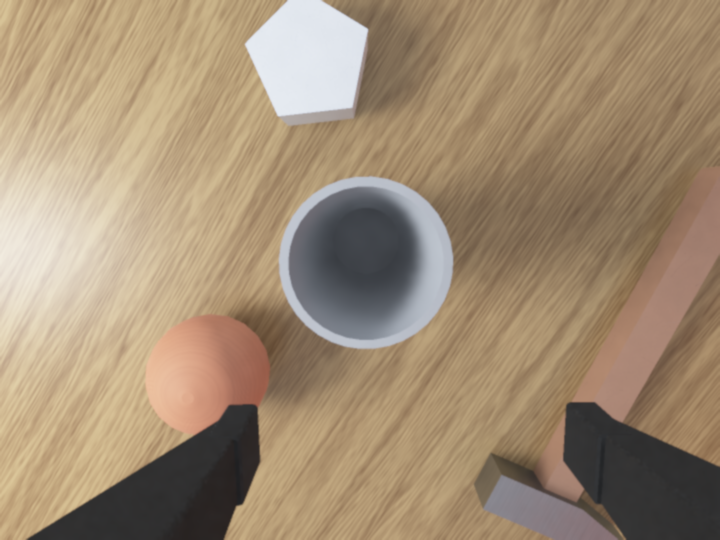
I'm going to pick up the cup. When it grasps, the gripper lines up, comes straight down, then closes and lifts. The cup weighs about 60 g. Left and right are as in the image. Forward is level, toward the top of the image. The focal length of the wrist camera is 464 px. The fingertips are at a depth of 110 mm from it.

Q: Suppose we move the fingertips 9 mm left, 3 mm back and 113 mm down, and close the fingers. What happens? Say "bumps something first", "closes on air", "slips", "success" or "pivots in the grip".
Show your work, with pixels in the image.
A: Open fingertips: (295, 322) and (445, 321)
Their height above the table: 62 mm
Way in: clear.
The fingers overlap it by 43 mm from their tips.
They meet a corner or a slope.
That's too steep for friction to hold.
Answer: slips
